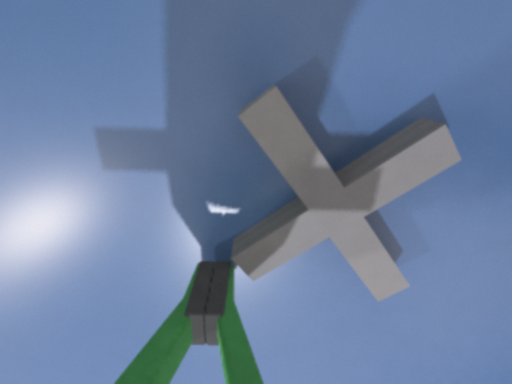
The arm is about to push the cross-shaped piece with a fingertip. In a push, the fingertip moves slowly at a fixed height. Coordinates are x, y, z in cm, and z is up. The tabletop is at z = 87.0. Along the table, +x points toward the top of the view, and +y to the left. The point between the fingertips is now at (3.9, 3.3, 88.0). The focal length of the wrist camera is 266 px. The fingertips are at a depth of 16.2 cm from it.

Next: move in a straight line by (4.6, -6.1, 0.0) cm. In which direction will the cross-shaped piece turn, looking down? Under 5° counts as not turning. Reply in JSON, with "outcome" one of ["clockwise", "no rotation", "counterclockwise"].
{"outcome": "no rotation"}
